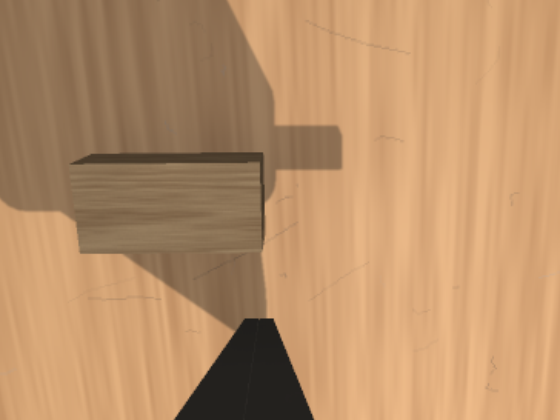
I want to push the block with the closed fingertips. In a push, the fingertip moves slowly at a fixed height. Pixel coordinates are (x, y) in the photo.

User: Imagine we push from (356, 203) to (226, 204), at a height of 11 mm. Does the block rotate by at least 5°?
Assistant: No
